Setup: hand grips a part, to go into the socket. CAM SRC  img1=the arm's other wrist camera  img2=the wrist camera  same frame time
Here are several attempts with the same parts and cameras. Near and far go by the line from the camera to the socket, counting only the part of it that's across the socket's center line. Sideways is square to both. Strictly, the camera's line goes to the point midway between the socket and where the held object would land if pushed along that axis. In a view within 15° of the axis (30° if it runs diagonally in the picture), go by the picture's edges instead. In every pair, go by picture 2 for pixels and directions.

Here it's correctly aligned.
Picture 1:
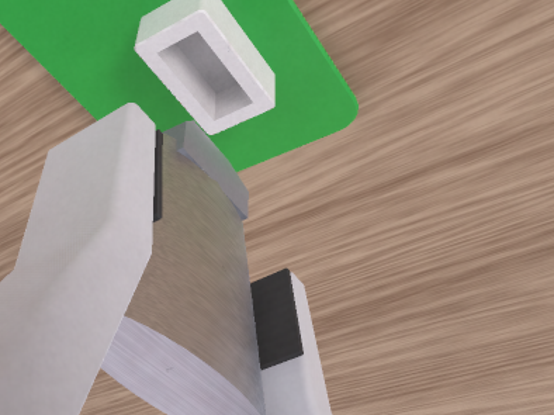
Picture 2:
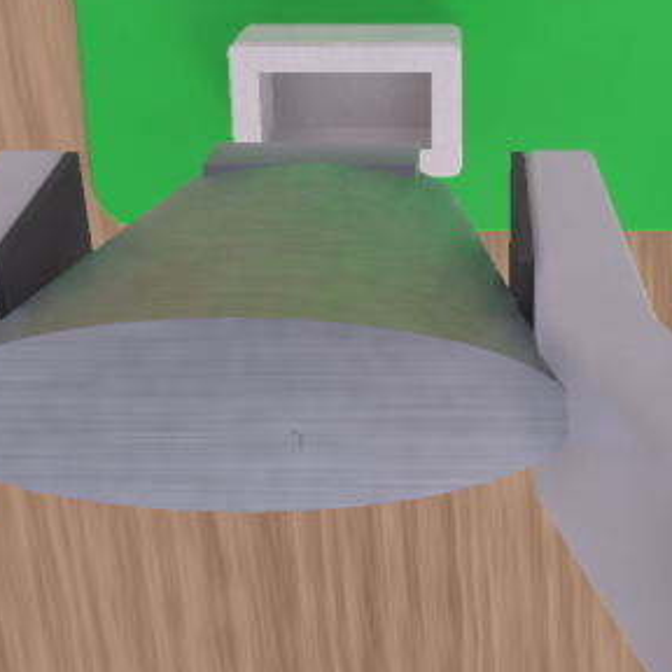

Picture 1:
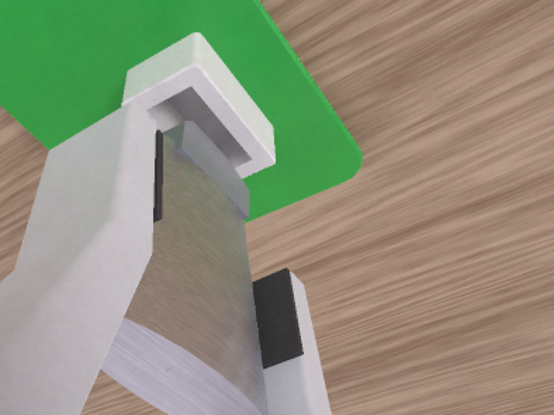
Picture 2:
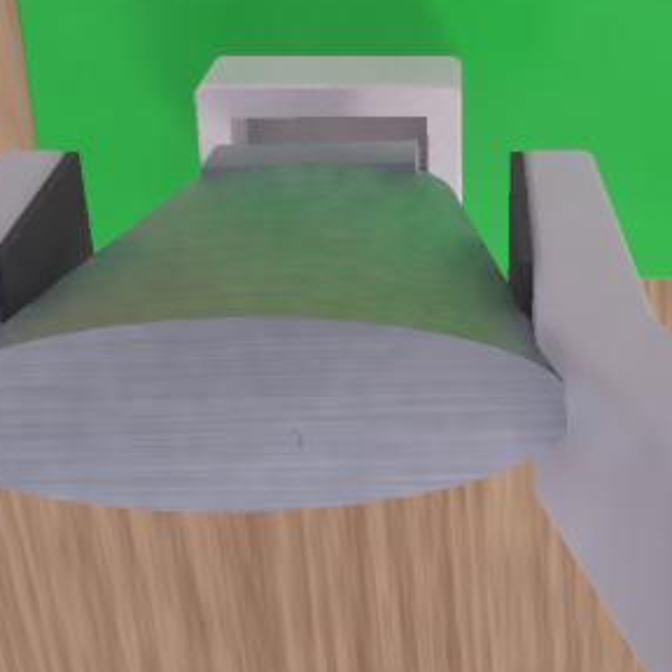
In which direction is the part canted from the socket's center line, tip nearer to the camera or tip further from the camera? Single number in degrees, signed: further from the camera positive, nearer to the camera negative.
3
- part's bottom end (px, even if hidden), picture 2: (325, 167)
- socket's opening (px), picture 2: (330, 160)
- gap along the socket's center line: 3 mm

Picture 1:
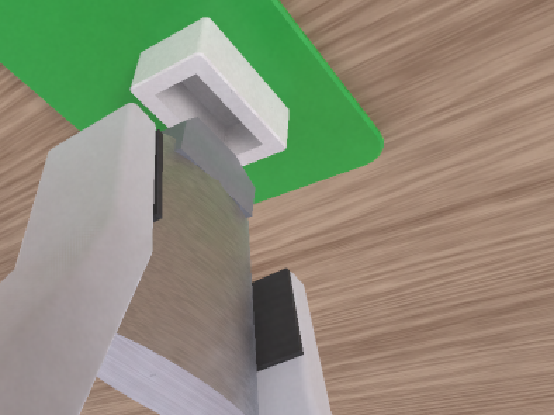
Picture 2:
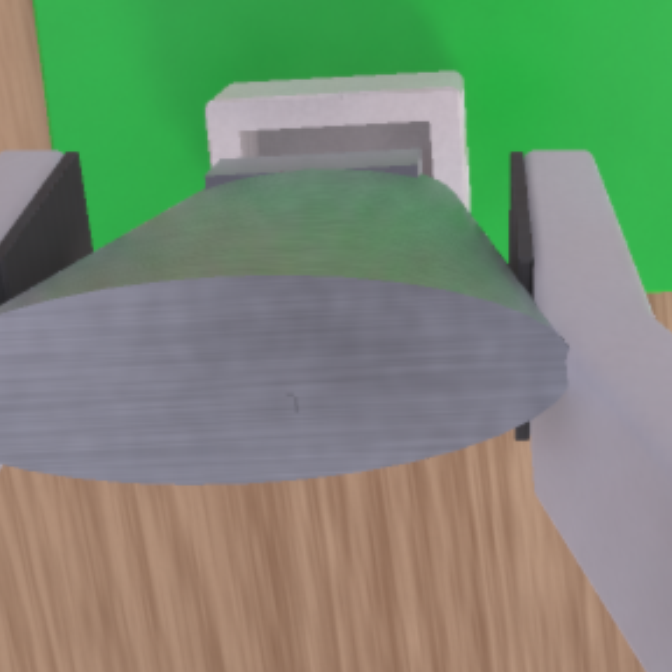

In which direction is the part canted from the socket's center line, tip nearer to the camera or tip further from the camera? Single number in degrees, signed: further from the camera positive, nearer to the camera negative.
0
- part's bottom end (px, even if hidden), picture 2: (331, 182)
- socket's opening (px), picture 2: (337, 169)
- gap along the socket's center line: 6 mm

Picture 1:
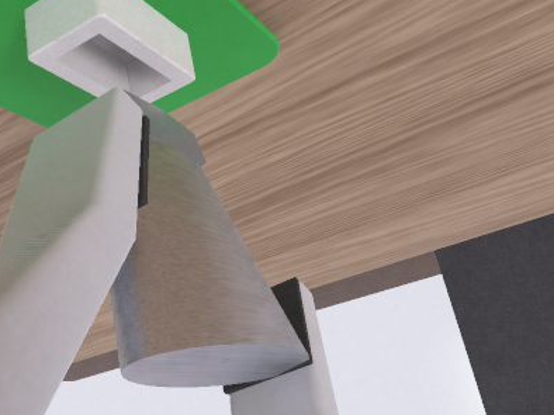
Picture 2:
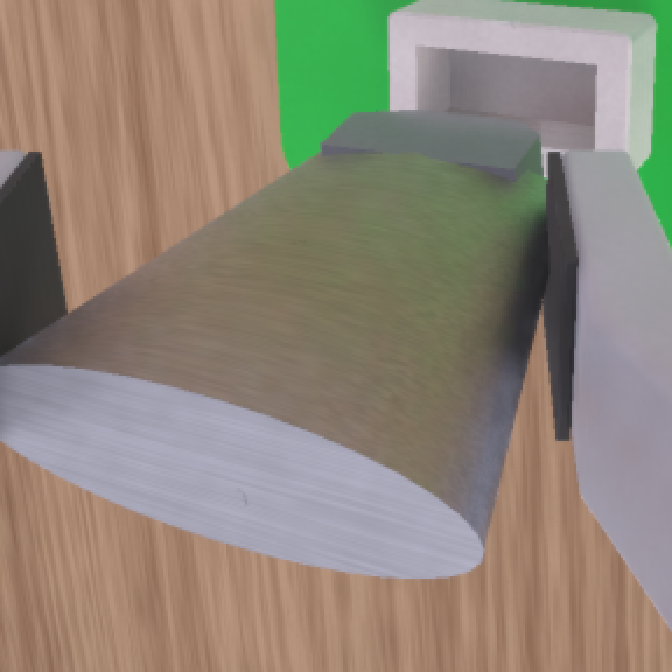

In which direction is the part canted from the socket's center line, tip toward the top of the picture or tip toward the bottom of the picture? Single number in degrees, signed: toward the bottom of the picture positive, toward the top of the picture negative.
-12
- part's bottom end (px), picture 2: (471, 137)
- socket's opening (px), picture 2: (503, 98)
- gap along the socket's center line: 9 mm

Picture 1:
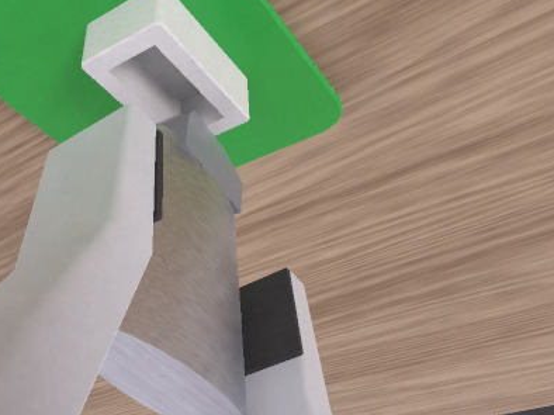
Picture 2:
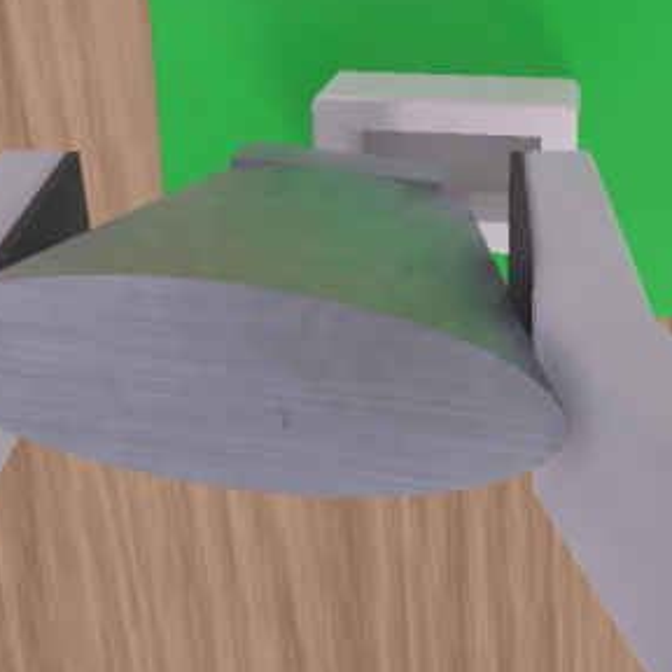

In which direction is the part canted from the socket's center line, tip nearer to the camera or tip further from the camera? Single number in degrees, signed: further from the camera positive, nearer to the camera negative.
5
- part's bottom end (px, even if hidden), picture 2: (353, 180)
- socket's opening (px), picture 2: (442, 177)
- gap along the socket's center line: 3 mm
